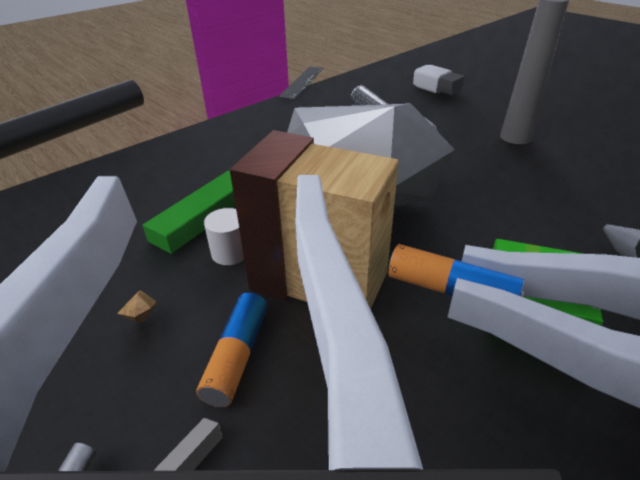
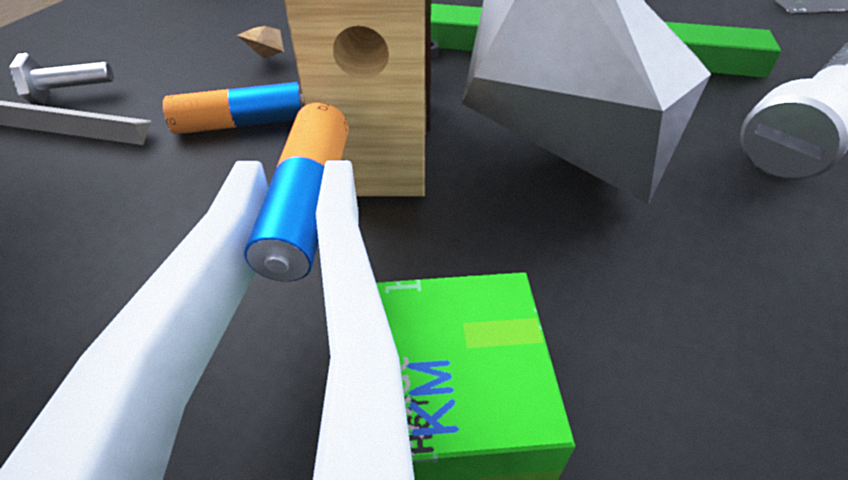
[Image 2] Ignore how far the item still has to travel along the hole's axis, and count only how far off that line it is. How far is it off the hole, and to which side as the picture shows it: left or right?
5.8 mm to the left
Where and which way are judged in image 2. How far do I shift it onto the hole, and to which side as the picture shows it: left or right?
5.8 mm to the right
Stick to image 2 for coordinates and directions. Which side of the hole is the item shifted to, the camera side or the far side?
The far side, 19.2 mm.
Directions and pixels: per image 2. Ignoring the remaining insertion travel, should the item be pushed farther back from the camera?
No.
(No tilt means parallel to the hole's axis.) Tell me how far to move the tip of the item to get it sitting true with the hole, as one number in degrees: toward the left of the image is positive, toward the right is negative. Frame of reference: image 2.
3°
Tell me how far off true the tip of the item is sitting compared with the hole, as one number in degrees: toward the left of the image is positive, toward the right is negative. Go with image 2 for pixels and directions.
-3°
